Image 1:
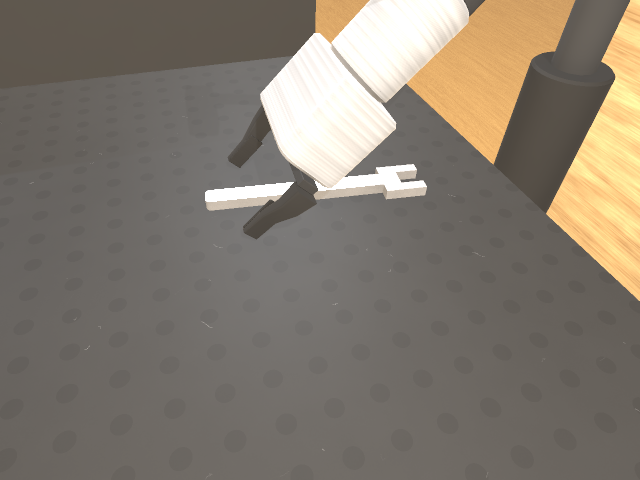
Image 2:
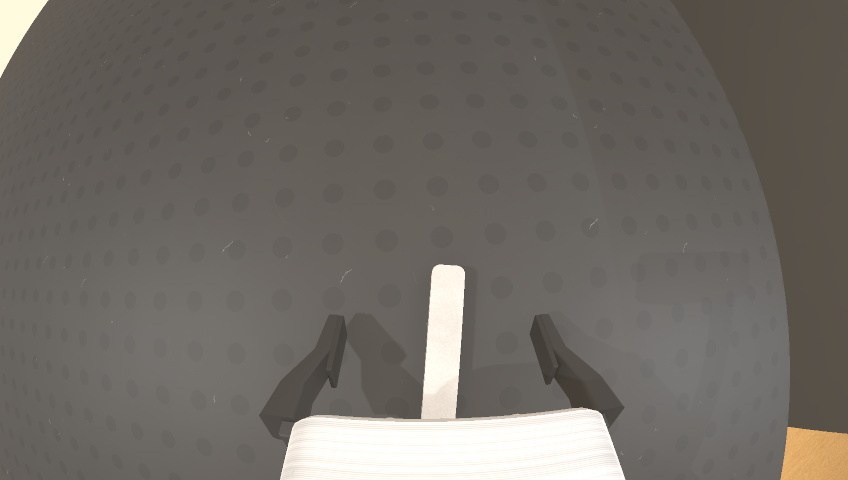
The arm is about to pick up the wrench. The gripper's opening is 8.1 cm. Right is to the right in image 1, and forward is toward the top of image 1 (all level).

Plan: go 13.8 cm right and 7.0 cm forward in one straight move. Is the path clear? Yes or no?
No
